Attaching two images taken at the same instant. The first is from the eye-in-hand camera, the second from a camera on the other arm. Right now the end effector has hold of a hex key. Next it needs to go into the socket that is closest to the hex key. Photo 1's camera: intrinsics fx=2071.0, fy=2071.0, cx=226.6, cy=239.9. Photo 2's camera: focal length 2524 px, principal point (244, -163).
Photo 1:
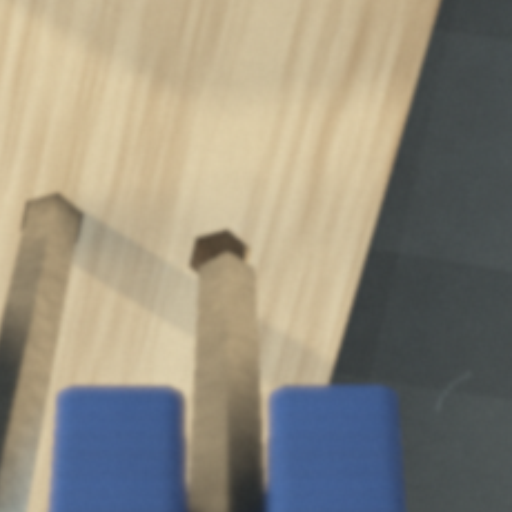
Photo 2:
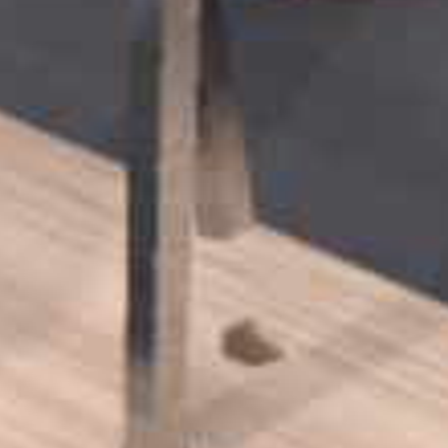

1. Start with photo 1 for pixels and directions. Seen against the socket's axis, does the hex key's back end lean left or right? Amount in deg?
0 degrees

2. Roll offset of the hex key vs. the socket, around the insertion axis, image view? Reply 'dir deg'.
ccw 13

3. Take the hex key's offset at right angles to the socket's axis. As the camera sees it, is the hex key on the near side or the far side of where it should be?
the near side

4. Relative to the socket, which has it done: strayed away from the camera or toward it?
toward

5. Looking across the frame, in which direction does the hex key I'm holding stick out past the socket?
To the right.

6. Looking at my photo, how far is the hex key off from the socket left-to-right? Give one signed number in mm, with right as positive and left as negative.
+0.6 mm

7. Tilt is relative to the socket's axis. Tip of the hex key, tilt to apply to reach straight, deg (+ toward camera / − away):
10°

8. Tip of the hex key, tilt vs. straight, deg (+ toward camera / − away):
-10°
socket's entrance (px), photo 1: (220, 258)
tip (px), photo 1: (227, 281)
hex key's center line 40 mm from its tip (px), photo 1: (227, 481)
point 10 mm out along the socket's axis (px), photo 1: (218, 313)
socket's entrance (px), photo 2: (254, 342)
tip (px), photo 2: (223, 224)
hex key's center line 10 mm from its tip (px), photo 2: (206, 115)
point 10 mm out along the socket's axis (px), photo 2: (259, 244)
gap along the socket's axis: 10.5 mm
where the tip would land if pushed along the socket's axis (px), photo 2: (219, 326)
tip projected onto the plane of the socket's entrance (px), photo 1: (228, 224)

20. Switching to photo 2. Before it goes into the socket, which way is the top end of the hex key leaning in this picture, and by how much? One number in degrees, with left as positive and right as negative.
9°

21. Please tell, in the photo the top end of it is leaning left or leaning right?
left
